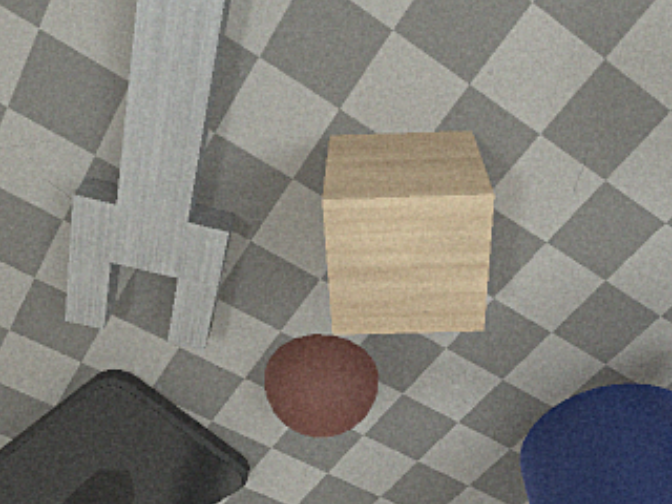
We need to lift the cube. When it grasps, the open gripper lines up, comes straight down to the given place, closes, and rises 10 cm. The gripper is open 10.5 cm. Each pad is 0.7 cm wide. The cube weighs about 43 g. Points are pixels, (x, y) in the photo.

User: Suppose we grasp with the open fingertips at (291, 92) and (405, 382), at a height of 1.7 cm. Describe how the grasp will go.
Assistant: It's held firmly, and lifts cleanly.
